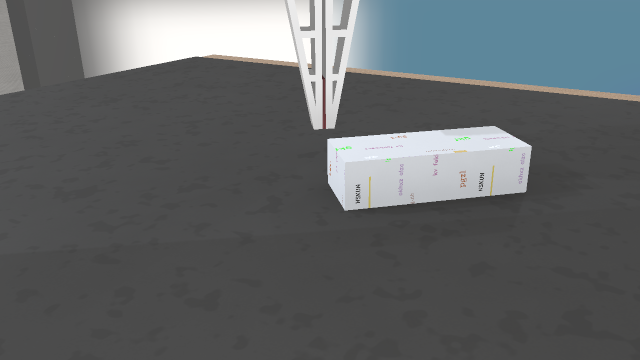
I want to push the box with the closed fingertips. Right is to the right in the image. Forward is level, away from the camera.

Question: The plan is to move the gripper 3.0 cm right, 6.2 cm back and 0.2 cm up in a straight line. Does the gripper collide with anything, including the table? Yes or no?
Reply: Yes
